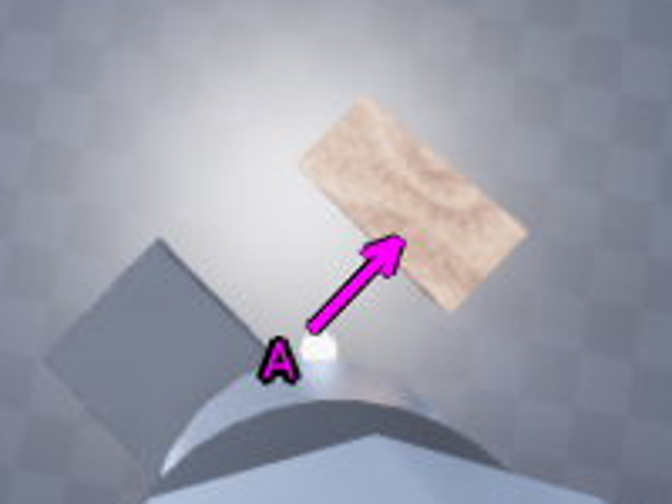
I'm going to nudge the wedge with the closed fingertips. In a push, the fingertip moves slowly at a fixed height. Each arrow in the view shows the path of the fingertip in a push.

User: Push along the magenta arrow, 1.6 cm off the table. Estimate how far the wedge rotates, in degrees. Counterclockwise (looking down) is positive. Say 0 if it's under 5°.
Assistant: 0
